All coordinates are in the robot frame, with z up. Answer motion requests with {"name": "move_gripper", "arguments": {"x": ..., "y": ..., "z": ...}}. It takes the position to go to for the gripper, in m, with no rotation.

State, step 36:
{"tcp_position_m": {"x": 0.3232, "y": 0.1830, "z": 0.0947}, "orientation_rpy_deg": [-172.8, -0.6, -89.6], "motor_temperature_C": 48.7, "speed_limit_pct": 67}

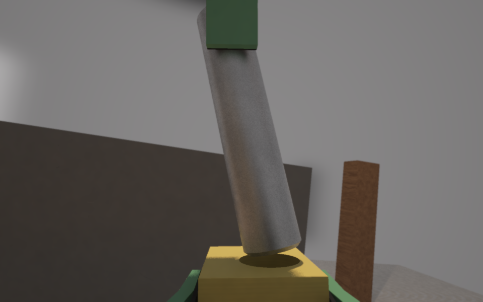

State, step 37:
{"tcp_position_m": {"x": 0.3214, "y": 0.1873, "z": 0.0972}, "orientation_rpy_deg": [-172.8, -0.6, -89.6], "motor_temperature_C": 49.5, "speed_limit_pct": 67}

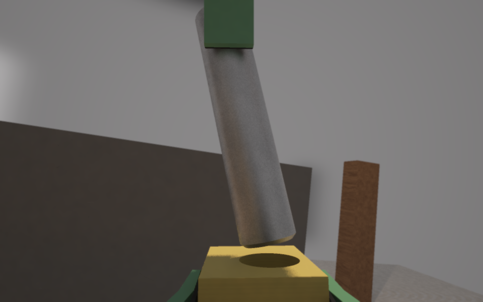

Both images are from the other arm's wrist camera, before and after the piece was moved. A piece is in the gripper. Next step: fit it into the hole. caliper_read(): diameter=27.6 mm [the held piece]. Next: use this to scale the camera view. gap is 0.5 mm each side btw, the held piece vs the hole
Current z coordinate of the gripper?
0.0972

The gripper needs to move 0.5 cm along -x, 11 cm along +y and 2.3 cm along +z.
{"name": "move_gripper", "arguments": {"x": 0.3164, "y": 0.2973, "z": 0.1202}}
